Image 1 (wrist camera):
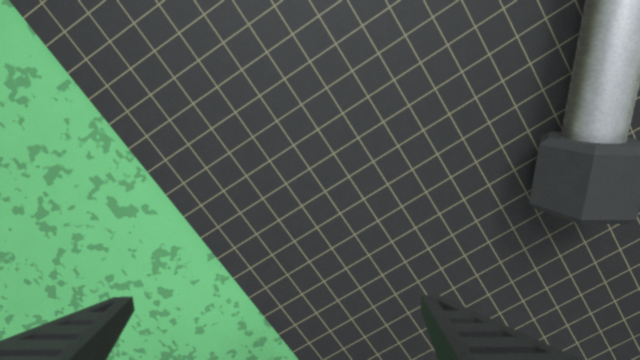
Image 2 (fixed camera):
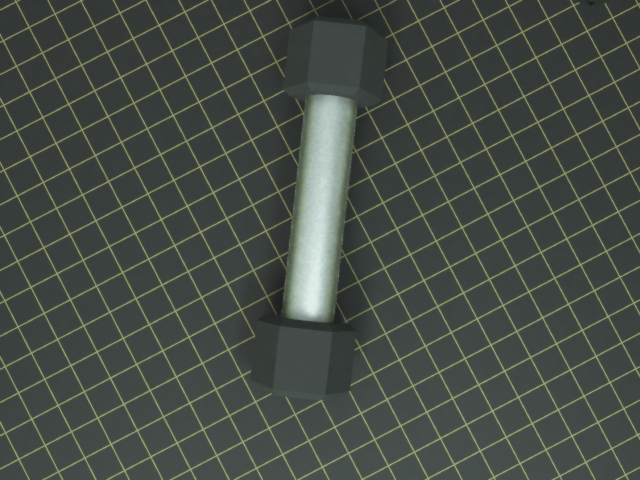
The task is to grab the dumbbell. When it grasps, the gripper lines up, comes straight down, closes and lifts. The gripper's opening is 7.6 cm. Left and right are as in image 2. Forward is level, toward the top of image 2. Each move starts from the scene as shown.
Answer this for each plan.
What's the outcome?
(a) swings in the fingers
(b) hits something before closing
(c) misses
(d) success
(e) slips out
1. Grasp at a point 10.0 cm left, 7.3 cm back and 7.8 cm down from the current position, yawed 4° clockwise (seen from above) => b
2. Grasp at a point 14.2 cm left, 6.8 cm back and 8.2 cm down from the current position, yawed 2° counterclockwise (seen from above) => d
